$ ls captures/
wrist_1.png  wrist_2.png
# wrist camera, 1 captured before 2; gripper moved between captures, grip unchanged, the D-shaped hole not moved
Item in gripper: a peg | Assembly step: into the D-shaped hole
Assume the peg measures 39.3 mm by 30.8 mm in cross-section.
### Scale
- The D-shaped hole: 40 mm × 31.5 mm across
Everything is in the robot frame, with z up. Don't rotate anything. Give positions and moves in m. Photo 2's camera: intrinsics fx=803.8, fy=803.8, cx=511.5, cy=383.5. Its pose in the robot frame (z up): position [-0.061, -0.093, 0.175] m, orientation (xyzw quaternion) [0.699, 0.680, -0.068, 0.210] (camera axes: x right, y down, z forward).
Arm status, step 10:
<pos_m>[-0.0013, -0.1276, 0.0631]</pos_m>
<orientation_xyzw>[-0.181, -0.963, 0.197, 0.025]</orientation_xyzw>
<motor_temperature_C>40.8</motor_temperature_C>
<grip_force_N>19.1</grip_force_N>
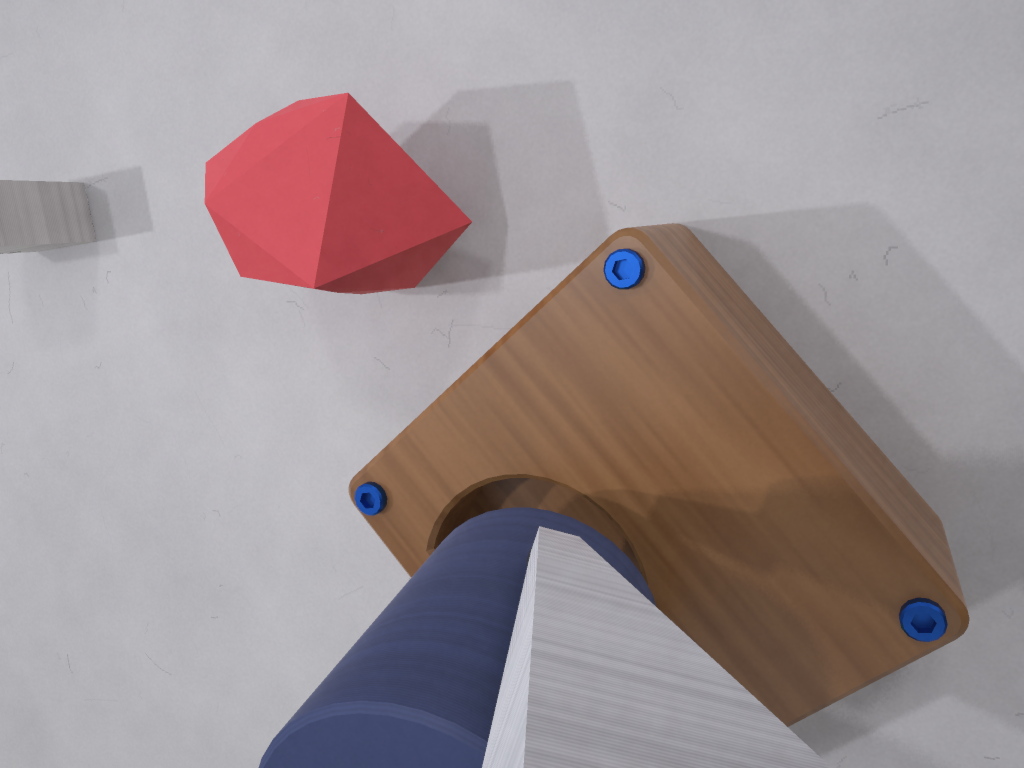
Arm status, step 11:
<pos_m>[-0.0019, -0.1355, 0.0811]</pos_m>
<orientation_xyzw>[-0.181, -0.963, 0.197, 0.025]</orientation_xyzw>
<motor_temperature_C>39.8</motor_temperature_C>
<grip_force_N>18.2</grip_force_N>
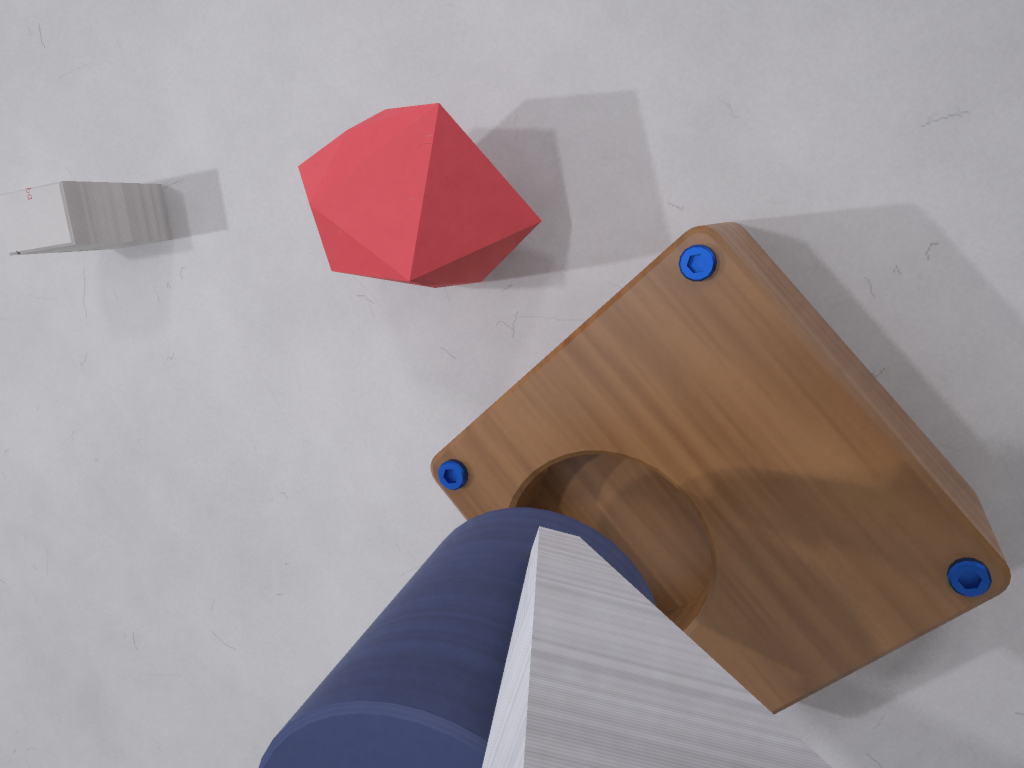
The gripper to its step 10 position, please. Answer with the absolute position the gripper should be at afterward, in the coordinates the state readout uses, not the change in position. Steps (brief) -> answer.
Now at [-0.0019, -0.1355, 0.0811]
Move by [0.0006, 0.0079, -0.0180]
x: -0.0019 + 0.0006 = -0.0013
y: -0.1355 + 0.0079 = -0.1276
z: 0.0811 - 0.0180 = 0.0631
Answer: [-0.0013, -0.1276, 0.0631]
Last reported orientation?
[-0.181, -0.963, 0.197, 0.025]
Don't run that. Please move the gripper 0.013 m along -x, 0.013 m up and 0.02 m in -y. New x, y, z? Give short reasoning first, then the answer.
Now at [-0.0019, -0.1355, 0.0811]
Move by [-0.0130, -0.0200, 0.0130]
x: -0.0019 - 0.0130 = -0.0149
y: -0.1355 - 0.0200 = -0.1555
z: 0.0811 + 0.0130 = 0.0941
Answer: [-0.0149, -0.1555, 0.0941]
